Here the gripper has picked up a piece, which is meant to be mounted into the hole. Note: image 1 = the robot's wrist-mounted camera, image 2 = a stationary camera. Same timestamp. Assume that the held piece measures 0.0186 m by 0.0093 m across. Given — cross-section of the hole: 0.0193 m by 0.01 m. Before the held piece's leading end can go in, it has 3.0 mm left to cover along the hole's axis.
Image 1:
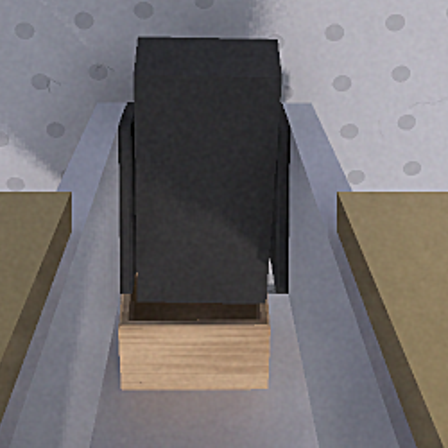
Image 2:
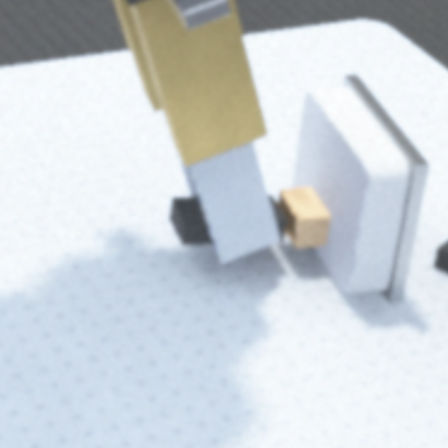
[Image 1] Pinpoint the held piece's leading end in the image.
(201, 279)
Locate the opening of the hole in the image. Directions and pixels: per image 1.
(194, 295)
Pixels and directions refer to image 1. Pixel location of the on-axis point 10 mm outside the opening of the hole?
(194, 243)
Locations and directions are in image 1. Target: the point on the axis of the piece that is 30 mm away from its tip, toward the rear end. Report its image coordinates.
(206, 113)
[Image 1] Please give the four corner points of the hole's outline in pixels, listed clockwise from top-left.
(131, 272), (257, 272), (260, 320), (127, 320)
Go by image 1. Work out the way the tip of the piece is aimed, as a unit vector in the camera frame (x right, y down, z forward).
[-0.02, 0.87, 0.50]
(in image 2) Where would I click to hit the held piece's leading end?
(277, 217)
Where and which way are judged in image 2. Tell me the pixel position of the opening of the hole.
(286, 218)
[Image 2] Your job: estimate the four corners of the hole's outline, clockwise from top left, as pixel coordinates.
(279, 193), (297, 220), (293, 243), (276, 216)
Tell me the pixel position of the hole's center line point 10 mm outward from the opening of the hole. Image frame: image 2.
(261, 220)
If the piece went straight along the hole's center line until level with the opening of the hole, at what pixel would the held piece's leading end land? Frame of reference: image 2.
(285, 216)
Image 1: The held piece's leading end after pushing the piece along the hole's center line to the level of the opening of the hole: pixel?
(201, 295)
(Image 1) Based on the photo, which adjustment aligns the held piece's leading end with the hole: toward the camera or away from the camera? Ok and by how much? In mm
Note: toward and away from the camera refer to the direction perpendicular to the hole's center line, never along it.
Toward, 0.1 mm
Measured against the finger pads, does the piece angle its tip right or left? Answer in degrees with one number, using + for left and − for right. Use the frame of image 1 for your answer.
1
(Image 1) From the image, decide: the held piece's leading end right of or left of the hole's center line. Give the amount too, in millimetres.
Right, 1.1 mm
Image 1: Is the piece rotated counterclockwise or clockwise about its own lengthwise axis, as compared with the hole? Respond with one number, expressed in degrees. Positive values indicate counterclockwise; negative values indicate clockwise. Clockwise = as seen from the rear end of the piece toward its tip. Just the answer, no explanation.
0
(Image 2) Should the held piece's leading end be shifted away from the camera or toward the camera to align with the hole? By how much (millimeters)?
Toward, 1.0 mm
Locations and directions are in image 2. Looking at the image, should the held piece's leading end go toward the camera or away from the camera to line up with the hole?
Toward
